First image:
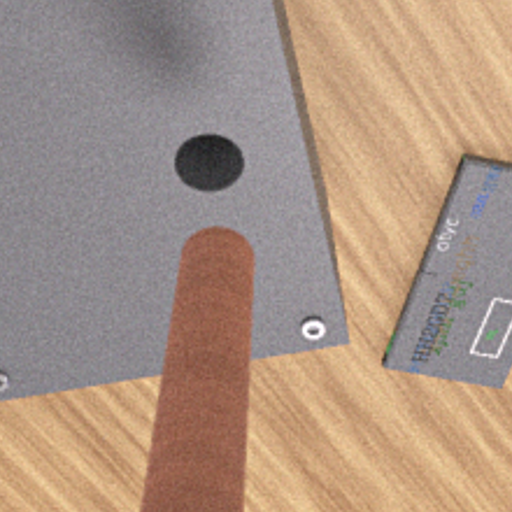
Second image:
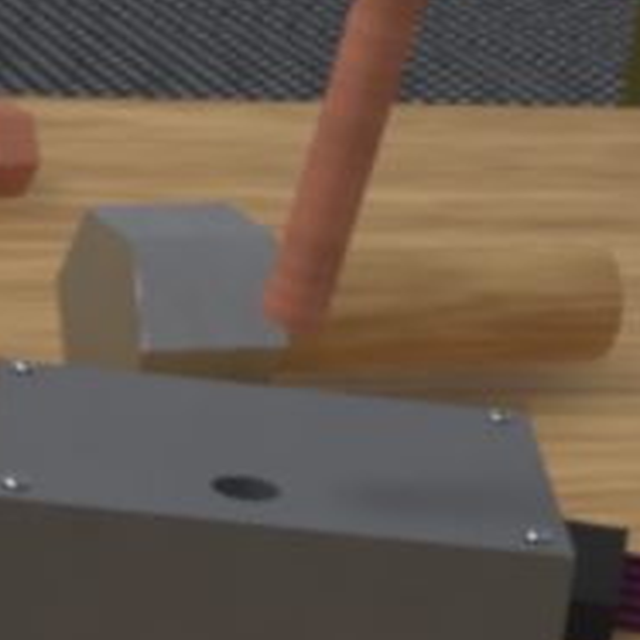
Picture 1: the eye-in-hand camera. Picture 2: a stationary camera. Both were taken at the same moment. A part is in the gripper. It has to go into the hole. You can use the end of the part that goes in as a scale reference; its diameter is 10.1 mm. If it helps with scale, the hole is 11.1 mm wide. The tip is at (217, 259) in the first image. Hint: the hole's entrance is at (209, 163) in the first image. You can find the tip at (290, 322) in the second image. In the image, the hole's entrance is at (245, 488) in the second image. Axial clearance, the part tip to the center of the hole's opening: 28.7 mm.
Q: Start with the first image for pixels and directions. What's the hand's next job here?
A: Swing the part's tail end 3° to the right and 9° further from the camera, pivoting on its tip. Move the part 1 mm to the left and 4 mm further from the camera. Then slide it straight in.
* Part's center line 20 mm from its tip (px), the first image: (209, 343)
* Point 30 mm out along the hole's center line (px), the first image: (210, 286)
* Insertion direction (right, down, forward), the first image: [0.03, -0.48, 0.88]
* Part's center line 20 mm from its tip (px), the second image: (327, 201)
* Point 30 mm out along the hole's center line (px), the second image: (269, 308)
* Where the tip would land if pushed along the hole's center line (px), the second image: (267, 494)
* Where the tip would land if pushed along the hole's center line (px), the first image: (215, 143)
